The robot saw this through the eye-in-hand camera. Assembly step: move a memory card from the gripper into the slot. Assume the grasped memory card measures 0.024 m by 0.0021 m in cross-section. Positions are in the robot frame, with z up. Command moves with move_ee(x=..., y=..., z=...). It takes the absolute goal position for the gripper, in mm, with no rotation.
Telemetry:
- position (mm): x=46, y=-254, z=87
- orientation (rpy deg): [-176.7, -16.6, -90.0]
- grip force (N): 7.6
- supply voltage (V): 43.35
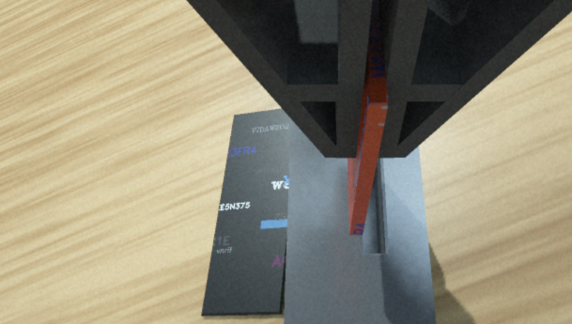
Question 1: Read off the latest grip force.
7.6 N

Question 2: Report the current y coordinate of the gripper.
-254
